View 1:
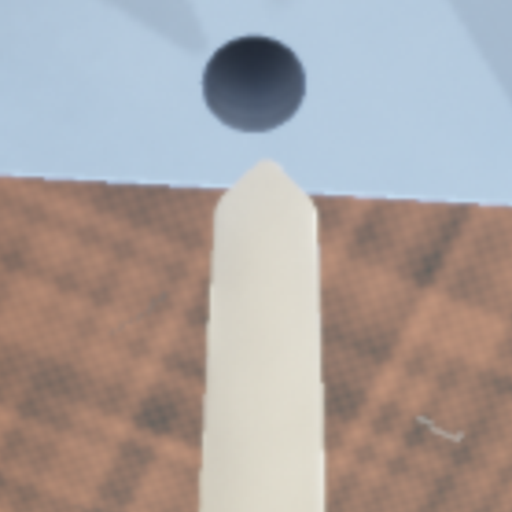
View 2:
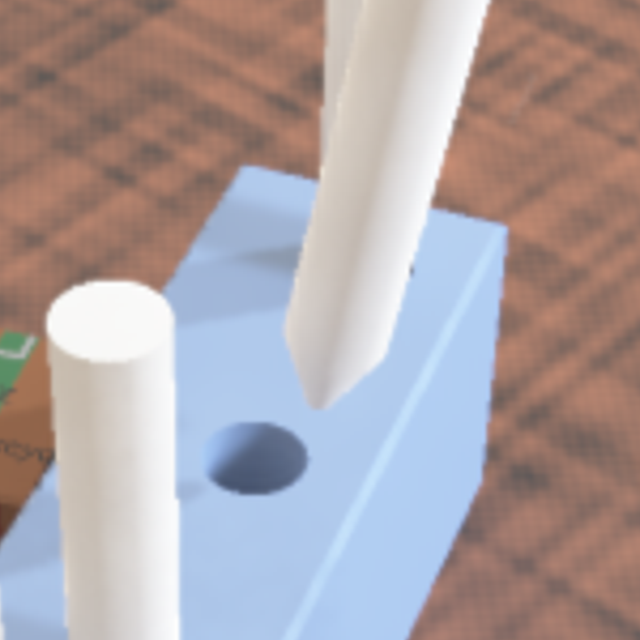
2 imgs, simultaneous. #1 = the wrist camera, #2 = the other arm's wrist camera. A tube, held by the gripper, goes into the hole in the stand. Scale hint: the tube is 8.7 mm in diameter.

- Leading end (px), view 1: (266, 169)
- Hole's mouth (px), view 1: (254, 84)
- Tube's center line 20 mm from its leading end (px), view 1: (264, 307)
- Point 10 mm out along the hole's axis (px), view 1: (257, 125)
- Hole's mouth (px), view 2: (254, 458)
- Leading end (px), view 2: (318, 401)
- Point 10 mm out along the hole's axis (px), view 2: (255, 370)
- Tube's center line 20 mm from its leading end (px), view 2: (364, 227)
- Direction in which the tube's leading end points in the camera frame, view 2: [-0.15, 0.59, 0.80]
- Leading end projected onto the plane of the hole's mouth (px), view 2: (315, 463)
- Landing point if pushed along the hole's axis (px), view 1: (263, 139)

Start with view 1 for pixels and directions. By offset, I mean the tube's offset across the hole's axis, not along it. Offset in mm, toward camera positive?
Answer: -5.4 mm

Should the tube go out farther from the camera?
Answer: No

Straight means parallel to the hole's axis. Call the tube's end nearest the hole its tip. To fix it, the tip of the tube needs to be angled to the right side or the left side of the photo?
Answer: It needs to be angled to the left side.

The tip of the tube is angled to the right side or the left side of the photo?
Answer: It is angled to the right side.

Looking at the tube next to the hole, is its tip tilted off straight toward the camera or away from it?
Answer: Its tip is tilted off toward the camera.

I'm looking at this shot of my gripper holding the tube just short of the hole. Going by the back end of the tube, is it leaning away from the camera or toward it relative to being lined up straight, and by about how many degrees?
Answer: Away from the camera, 10°

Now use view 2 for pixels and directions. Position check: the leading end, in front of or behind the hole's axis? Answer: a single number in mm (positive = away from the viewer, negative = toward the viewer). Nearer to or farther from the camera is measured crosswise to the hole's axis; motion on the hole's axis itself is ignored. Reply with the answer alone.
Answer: -0.5

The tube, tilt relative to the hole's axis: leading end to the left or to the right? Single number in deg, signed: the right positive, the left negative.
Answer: -9

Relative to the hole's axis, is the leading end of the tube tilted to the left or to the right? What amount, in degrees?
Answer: Left, 9°
